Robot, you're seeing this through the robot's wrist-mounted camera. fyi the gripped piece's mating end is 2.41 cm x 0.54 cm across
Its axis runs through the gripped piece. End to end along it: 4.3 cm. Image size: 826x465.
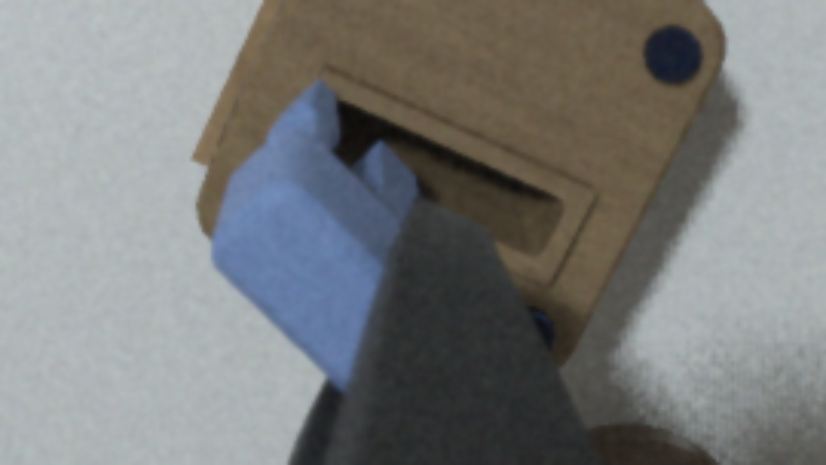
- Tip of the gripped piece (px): (377,175)
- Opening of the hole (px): (437,179)
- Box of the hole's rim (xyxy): [305, 95, 569, 261]
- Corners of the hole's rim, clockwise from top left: (333,95), (569,202), (539,261), (305,156)
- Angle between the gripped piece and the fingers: 1°
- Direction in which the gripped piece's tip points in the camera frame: [-0.02, -0.19, 0.98]
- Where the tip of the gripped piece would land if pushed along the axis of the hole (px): (378,168)
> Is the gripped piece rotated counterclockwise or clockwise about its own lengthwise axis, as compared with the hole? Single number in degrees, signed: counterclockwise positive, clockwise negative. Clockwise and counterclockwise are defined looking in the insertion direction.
-21
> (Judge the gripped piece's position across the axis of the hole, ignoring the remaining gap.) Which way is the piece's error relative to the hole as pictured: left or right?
Left
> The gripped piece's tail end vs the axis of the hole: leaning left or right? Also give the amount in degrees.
Right, 1°
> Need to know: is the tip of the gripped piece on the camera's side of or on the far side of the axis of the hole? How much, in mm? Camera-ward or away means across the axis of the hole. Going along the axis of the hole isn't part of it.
Camera's side, 1 mm
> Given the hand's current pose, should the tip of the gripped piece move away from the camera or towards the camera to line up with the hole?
Away
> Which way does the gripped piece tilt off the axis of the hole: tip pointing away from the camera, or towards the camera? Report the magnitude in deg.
Away, 1°
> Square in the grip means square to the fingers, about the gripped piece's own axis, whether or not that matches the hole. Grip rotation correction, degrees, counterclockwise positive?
+21°
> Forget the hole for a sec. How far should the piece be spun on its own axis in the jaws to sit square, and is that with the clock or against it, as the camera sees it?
21 degrees against the clock
